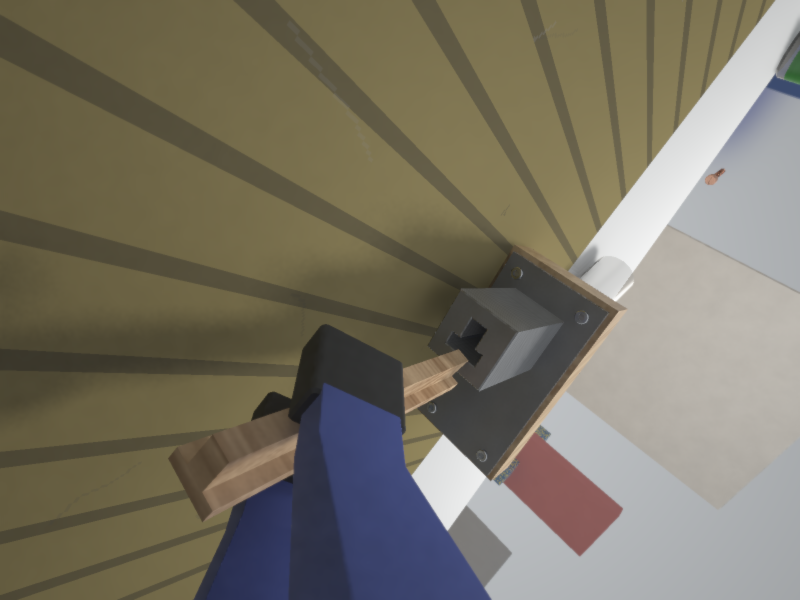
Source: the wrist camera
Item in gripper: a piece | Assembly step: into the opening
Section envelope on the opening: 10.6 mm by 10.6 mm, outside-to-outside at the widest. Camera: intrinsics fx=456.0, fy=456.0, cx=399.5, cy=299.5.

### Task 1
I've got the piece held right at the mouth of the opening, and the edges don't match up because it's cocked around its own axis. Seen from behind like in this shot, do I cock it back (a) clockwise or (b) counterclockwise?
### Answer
b

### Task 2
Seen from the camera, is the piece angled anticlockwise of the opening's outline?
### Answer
No

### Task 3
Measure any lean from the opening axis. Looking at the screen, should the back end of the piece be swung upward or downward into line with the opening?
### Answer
upward

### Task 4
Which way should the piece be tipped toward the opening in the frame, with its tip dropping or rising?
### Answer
dropping

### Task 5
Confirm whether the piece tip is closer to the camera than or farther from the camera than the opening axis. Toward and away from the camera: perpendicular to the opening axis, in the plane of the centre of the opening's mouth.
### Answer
Farther

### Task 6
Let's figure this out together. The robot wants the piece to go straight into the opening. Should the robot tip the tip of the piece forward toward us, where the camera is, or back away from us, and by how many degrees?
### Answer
Forward toward us, 7.0 degrees.

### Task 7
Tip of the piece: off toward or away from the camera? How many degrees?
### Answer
Away, 7.0°

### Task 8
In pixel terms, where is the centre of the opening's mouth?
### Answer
(469, 339)

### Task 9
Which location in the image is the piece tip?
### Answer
(451, 365)

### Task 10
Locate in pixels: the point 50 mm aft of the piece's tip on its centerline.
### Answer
(345, 409)

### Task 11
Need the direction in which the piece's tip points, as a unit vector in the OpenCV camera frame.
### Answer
[0.48, -0.03, 0.88]

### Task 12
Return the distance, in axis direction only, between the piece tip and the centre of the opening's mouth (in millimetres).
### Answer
2 mm

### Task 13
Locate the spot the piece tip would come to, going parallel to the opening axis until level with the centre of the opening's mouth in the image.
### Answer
(455, 364)

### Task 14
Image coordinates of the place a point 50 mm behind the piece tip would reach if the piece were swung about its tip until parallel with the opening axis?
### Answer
(319, 404)
